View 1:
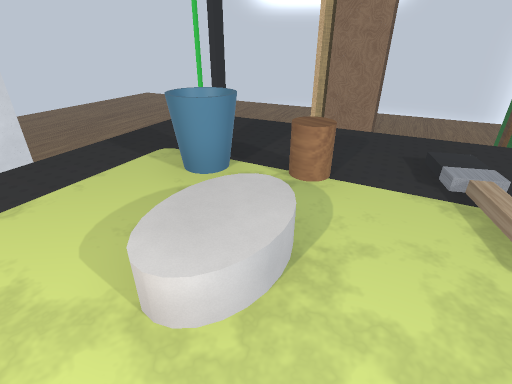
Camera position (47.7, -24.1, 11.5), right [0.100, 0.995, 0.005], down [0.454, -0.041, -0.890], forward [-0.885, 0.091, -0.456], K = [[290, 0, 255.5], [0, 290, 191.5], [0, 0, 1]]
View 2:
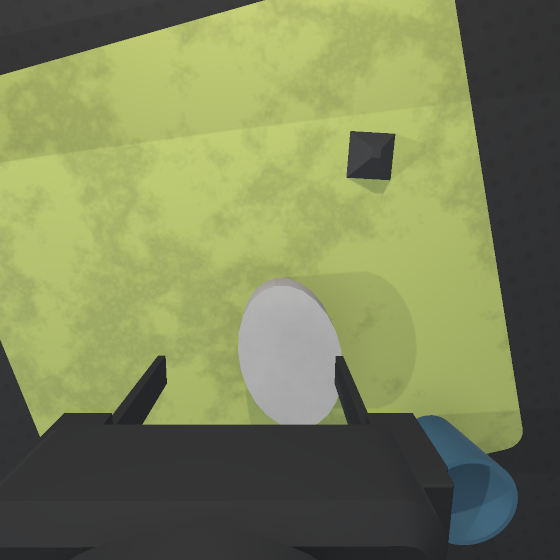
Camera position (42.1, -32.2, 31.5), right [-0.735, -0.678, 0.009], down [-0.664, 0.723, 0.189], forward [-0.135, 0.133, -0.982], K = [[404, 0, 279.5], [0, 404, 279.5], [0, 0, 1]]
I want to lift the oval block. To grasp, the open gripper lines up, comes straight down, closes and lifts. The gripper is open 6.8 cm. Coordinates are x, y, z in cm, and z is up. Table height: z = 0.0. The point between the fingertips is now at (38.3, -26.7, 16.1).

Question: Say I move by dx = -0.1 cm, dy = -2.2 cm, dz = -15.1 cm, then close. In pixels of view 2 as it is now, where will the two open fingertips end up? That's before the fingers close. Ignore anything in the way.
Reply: (239, 269) and (327, 269)

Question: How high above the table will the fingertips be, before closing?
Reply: 0.9 cm

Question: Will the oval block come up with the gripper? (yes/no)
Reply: no
